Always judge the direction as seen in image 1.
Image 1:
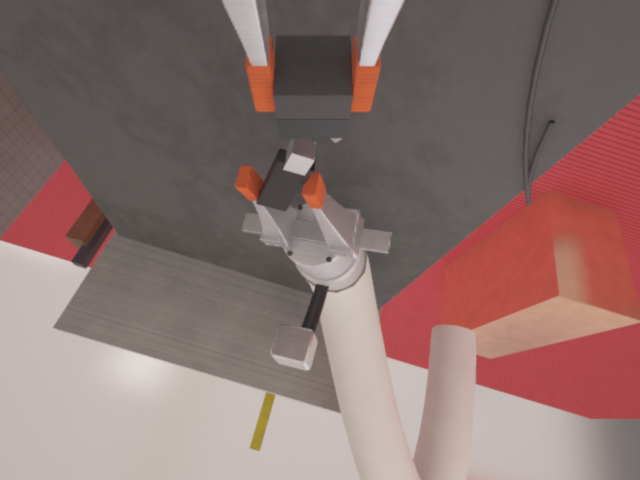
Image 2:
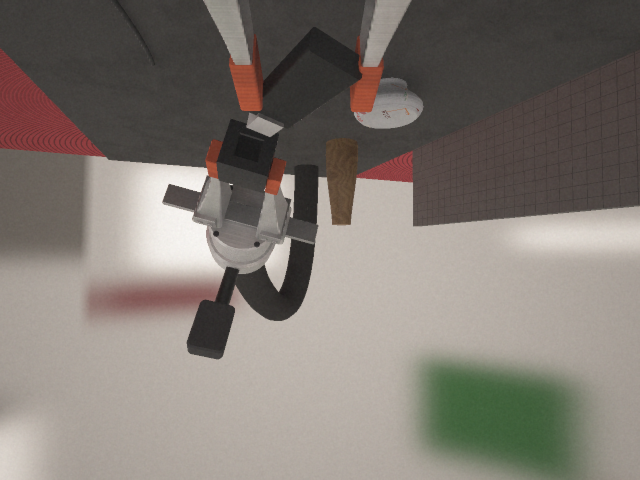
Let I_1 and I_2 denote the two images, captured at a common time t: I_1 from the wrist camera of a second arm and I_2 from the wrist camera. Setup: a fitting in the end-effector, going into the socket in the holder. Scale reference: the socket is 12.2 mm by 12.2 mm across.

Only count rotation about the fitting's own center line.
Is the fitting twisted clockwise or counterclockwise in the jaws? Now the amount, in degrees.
Counterclockwise, 11°
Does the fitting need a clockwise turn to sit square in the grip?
Yes
